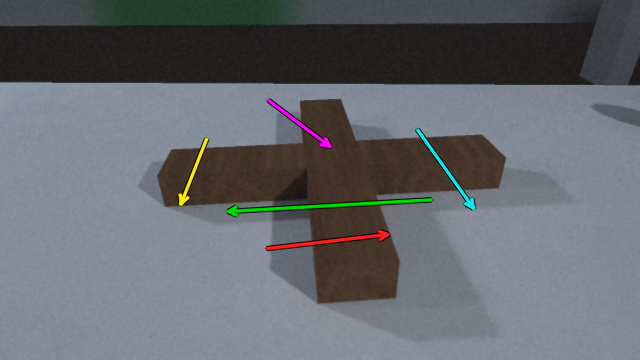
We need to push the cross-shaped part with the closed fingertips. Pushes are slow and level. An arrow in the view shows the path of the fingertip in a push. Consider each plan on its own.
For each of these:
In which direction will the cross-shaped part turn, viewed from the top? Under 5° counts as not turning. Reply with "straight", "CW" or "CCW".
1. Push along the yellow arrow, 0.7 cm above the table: CCW
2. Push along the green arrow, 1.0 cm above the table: CW
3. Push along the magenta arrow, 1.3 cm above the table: CW
